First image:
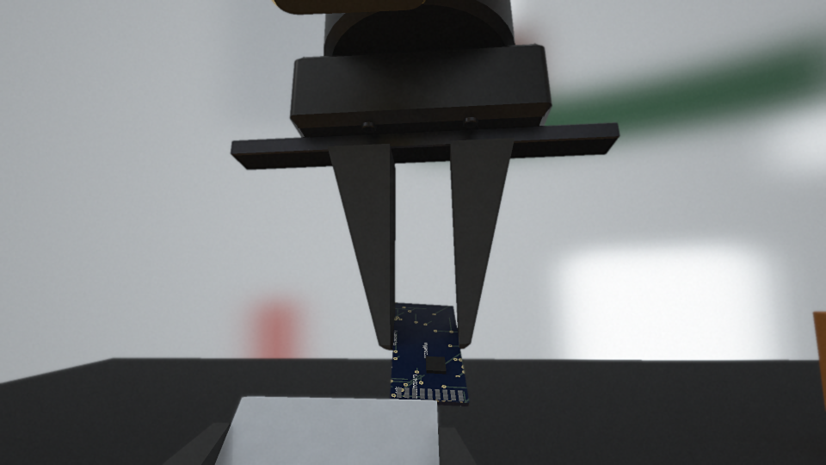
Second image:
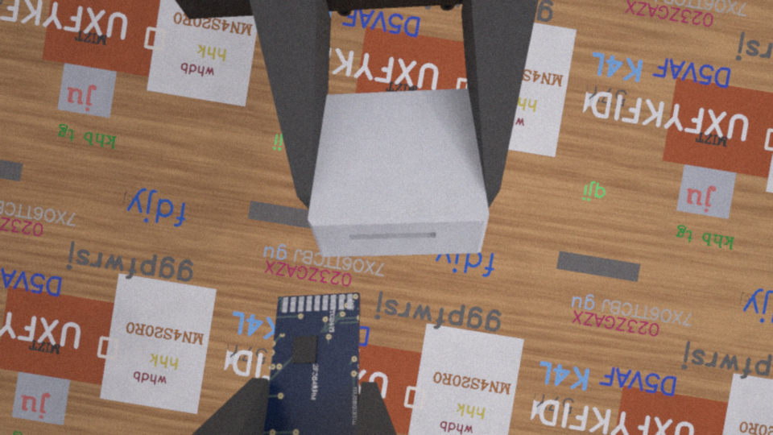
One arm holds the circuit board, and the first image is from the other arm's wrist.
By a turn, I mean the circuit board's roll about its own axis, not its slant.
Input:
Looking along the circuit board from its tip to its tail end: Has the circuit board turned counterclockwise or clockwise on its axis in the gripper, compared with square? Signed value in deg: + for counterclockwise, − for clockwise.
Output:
-8
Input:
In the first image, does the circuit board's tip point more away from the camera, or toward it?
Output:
Toward
